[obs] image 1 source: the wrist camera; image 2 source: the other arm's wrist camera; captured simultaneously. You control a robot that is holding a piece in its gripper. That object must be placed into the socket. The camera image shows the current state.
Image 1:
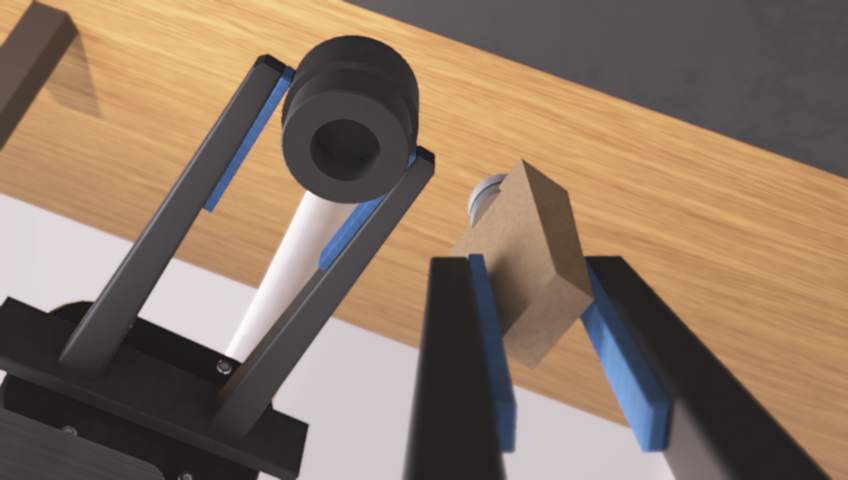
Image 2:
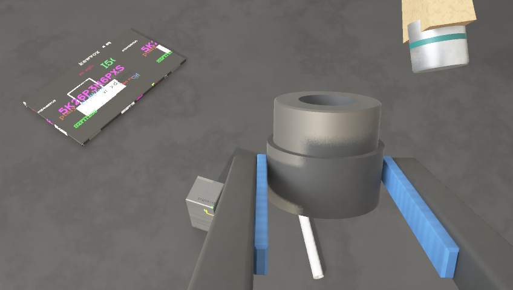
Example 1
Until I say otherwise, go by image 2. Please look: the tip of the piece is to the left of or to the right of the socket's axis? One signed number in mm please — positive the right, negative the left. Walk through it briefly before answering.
Tip at [440, 68], socket at [327, 99]
Gap along the axis ≈ 6.5 mm
Pushed straight in, it lands at [437, 93]
Its miss has a component of 108.8 px to the right
Scale that way ≈ 4.23 px/mm
Offset = 108.8 / 4.23 = 25.7 mm
Final answer: +25.7
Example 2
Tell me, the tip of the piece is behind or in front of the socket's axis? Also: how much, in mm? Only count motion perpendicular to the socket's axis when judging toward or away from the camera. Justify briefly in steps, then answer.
Image 2: tip at [440, 68], socket at [327, 99]
Image 1: tip at [502, 206], socket at [345, 151]
Let g be the gap along the axis, d the offset away from image 2's camera, and s the offset to the right in image 2
s ≈ 25.7 mm
In image 2 it looks 9.0 mm out along the axis: 0.98 g + 0.18 d - 0.02 s = 9.0
In image 1 it looks 4.2 mm out along the axis: 0.5 g - 0.7 d + 0.52 s = 4.2
Solving: g = 6.5 mm, d = 17.7 mm
Final answer: 17.7 mm behind
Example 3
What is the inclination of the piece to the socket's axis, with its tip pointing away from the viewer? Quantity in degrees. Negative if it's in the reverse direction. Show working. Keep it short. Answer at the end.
If it were straight, the piece would be seen about 84° from end-on
It's seen about 94° from end-on
Its back end leans 94 - 84 = 10° away from the viewer, so its tip points toward the viewer
Final answer: -10
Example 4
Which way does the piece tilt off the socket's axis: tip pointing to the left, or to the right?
right
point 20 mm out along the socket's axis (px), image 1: [334, 209]
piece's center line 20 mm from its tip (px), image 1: [515, 242]
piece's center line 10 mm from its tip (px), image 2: [435, 28]
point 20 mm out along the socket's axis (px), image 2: [332, 11]
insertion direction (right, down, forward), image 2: [-0.01, 0.96, 0.29]
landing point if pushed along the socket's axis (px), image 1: [499, 188]
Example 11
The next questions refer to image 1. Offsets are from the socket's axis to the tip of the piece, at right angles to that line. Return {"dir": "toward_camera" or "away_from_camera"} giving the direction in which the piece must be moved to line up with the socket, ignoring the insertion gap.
{"dir": "toward_camera"}
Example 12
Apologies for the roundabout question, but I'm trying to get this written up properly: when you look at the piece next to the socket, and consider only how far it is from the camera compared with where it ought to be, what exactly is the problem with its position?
It's too far from the camera
